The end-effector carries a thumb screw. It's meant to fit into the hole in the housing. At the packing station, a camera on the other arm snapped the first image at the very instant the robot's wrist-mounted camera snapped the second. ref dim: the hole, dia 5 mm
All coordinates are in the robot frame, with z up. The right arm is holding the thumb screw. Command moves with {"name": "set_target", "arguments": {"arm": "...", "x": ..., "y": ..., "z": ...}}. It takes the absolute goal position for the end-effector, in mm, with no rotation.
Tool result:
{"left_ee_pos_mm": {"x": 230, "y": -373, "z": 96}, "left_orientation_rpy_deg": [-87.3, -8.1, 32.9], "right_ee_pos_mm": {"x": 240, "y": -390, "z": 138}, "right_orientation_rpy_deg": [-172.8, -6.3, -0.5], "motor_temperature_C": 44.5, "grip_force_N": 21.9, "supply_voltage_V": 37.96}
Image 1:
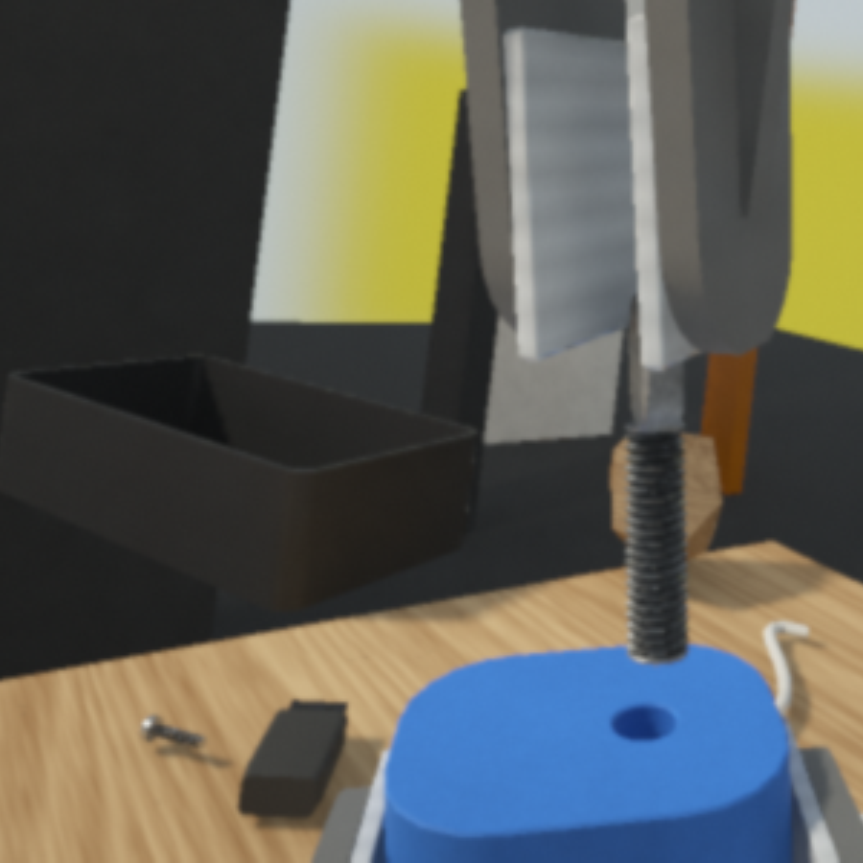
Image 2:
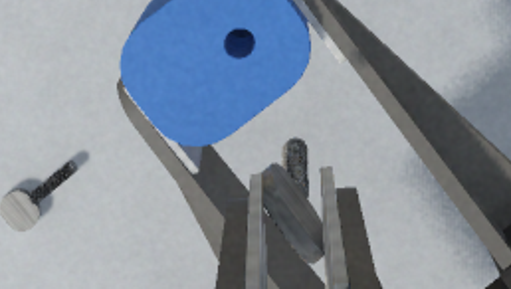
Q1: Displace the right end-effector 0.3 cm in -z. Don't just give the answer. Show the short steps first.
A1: Now at {"x": 240, "y": -390, "z": 138}
Move by {"x": 0, "y": 0, "z": -3}
x: 240 + 0 = 240
y: -390 + 0 = -390
z: 138 - 3 = 135
Answer: {"name": "set_target", "arguments": {"arm": "right", "x": 240, "y": -390, "z": 135}}
